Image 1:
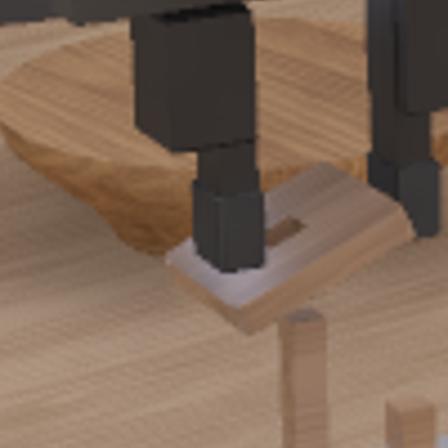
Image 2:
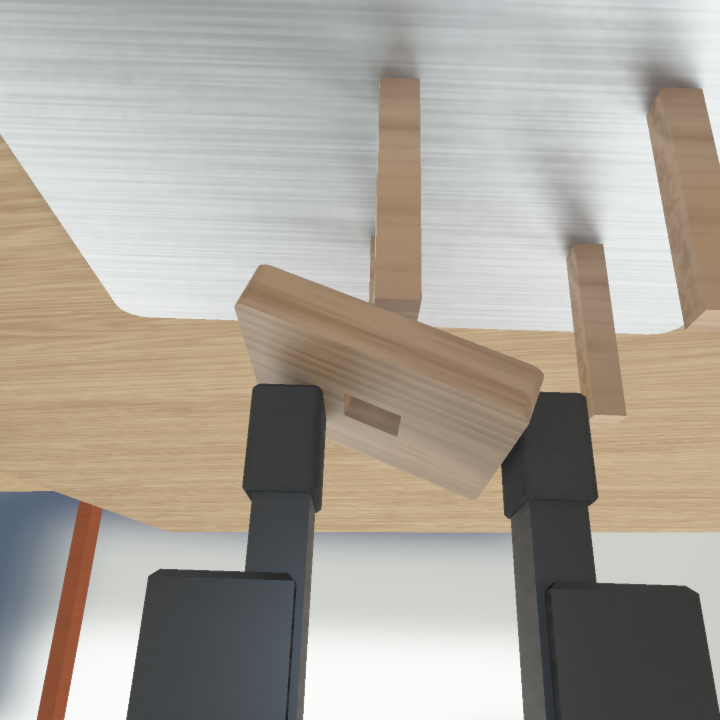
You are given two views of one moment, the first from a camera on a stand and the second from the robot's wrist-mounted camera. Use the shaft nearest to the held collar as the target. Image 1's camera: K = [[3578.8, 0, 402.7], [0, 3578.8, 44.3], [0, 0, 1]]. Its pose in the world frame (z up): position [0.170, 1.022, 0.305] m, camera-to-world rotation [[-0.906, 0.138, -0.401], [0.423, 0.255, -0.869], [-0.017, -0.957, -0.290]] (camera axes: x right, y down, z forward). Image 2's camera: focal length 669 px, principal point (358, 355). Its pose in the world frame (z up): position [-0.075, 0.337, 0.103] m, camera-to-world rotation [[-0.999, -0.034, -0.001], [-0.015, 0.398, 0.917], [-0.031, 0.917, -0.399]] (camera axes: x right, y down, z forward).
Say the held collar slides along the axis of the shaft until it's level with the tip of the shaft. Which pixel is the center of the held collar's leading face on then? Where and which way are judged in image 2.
(389, 308)
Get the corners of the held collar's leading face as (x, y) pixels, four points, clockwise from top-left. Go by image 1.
(174, 284), (336, 186), (418, 235), (249, 338)
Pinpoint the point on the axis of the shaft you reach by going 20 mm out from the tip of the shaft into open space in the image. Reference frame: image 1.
(299, 217)
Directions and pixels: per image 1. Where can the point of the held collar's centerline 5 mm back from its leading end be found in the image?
(284, 238)
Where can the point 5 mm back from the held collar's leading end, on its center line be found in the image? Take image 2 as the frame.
(375, 406)
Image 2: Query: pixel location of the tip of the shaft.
(396, 309)
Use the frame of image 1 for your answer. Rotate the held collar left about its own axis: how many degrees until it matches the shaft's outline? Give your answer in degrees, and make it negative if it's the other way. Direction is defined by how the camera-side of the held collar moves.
0.8
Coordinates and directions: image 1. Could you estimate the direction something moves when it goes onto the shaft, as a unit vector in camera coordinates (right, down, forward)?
[0.02, 0.96, 0.29]
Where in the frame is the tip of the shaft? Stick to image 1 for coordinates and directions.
(302, 315)
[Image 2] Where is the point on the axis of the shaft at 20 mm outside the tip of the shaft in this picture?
(395, 435)
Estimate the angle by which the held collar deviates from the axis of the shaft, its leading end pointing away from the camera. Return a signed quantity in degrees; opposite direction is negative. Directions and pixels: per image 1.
6.4
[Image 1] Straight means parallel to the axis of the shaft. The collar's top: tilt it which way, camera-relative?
Away from the camera.
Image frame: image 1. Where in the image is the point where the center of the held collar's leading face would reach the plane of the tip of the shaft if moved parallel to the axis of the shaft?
(295, 315)
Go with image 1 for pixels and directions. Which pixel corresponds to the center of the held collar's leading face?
(294, 260)
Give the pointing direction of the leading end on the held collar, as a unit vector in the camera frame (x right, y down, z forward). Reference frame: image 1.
[0.37, 0.85, 0.38]
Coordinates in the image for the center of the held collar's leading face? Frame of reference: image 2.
(388, 377)
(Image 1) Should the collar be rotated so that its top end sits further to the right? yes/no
yes
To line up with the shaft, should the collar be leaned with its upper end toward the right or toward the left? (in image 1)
Its upper end should be leaned toward the right.
